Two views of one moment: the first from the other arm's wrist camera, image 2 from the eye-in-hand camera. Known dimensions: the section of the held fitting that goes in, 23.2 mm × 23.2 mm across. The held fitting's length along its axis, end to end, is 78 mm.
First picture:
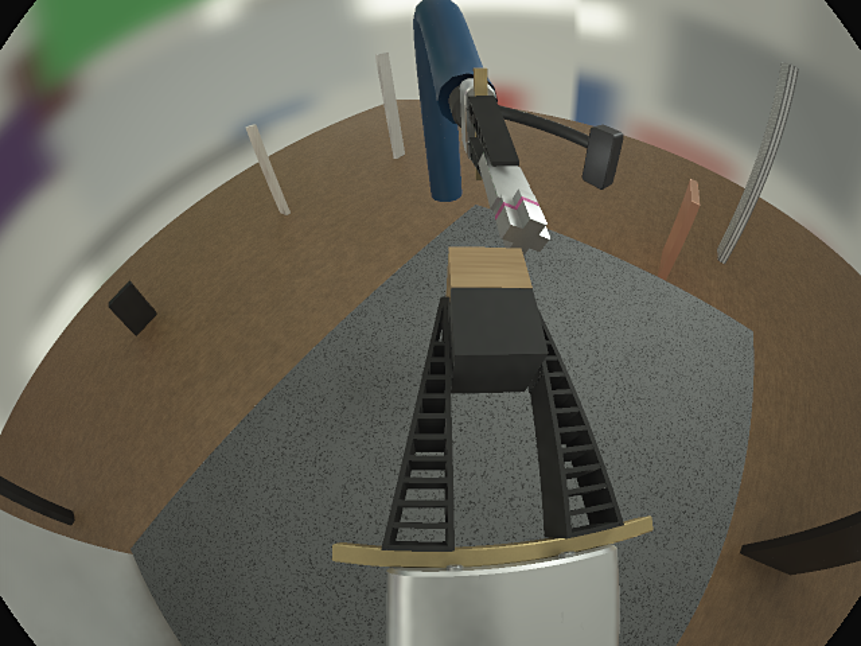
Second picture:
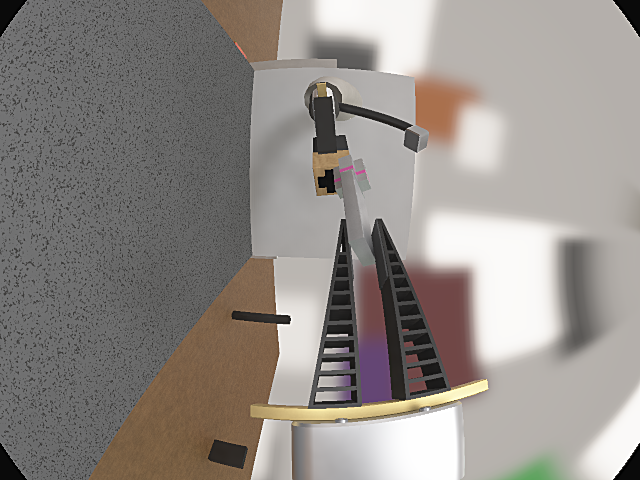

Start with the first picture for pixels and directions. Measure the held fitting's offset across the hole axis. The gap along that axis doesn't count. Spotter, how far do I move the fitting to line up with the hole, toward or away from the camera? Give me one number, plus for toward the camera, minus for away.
-5.2 mm
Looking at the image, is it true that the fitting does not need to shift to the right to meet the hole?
Yes
